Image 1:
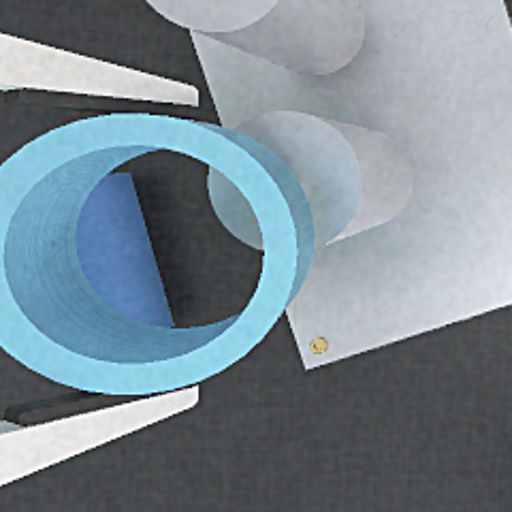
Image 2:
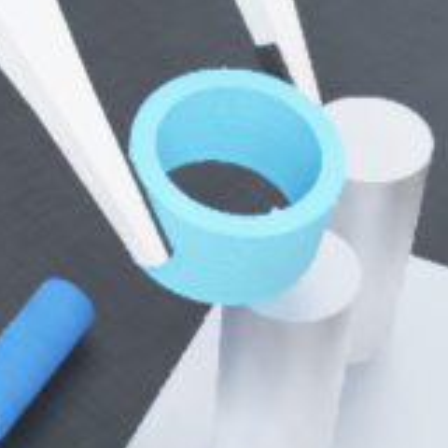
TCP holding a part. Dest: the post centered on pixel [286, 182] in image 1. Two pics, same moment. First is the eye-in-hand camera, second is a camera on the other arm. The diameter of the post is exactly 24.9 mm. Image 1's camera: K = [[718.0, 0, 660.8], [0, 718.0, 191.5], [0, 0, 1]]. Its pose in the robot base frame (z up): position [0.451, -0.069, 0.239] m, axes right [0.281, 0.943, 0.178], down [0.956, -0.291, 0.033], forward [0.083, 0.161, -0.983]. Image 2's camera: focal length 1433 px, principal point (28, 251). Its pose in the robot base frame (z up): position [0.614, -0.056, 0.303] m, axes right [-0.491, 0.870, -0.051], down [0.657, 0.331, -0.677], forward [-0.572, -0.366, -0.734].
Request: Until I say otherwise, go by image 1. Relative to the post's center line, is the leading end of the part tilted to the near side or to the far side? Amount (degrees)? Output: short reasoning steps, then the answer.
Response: If it were straight, the part would be seen about 24° from end-on
It's seen about 15° from end-on
Its rear end leans 24 - 15 = 9° to the near side, so its leading end points to the far side
=> 9° to the far side
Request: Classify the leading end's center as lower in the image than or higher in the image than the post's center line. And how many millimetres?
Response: 6.7 mm lower
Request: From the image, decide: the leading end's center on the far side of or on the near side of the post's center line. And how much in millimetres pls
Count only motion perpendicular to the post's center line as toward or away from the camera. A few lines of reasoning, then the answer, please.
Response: Image 1: leading end at (185, 238), post at (286, 182)
Image 2: leading end at (219, 221), post at (292, 269)
Let g be the gap along the axis, d the offset away from image 1's camera, and s the offset downward in image 1
s ≈ 6.7 mm
In image 1 it looks 14.5 mm out along the axis: 0.3 g + 0.95 d - 0.08 s = 14.5
In image 2 it looks 7.1 mm out along the axis: 0.67 g + 0.32 d - 0.67 s = 7.1
Solving: g = 11.5 mm, d = 12.2 mm
=> 12.2 mm to the far side
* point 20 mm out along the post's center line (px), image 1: (240, 185)
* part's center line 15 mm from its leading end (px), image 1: (154, 250)
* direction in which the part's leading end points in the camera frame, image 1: [-0.33, -0.05, 0.94]
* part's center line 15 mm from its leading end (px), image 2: (233, 169)
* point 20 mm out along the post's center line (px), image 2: (302, 193)
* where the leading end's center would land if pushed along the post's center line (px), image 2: (216, 263)
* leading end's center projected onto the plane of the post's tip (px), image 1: (217, 231)
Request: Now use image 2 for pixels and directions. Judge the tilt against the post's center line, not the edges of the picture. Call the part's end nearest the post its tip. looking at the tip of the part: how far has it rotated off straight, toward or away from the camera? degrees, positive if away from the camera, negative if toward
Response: +6°
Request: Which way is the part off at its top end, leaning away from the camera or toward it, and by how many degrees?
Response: Toward the camera, 6°
